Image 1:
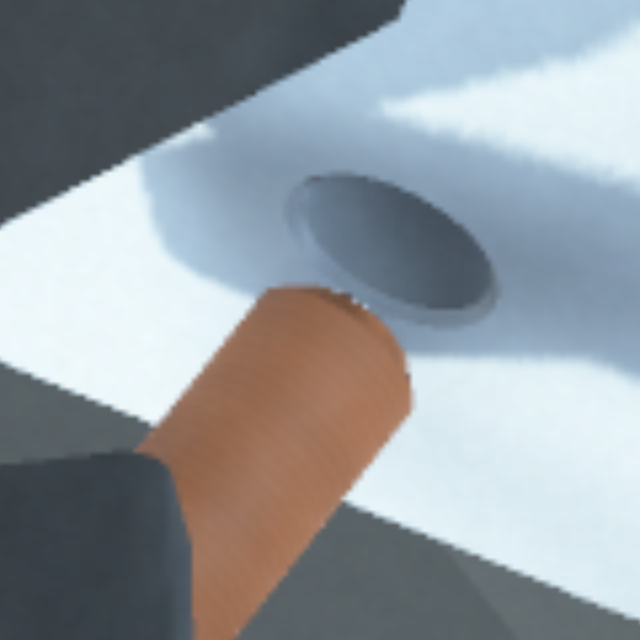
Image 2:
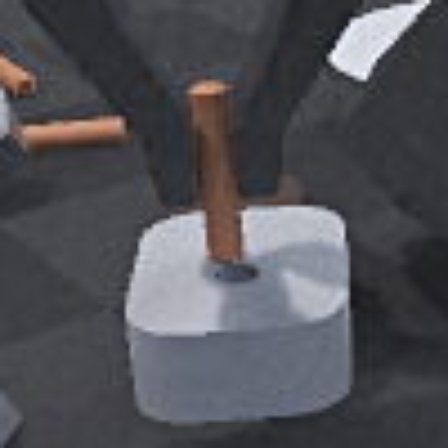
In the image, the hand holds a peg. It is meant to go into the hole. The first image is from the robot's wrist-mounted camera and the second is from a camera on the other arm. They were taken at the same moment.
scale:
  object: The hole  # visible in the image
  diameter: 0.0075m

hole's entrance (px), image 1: (391, 252)
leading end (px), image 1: (352, 333)
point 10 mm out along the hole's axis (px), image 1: (268, 477)
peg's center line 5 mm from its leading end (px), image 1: (271, 435)
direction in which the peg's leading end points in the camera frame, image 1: [0.60, -0.77, 0.21]
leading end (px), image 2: (227, 260)
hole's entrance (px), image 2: (237, 273)
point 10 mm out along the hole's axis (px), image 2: (233, 225)
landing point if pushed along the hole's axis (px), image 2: (228, 273)
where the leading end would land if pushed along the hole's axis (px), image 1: (383, 276)
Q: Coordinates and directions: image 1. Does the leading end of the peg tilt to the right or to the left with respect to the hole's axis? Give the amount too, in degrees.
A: right, 9°
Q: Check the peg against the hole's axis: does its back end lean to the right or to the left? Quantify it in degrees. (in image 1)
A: left, 9°
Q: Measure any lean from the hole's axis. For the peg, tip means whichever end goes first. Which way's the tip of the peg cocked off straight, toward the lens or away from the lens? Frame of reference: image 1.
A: Toward
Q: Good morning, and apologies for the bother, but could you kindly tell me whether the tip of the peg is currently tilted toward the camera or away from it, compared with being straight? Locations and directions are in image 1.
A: Toward
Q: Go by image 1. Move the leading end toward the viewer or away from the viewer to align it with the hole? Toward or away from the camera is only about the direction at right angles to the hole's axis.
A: toward
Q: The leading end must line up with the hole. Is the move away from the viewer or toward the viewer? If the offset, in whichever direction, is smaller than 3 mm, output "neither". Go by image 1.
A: neither
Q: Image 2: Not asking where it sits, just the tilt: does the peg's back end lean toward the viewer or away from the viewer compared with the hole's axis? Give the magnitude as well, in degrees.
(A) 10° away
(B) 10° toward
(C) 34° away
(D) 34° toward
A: A
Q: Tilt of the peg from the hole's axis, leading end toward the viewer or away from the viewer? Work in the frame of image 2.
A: toward
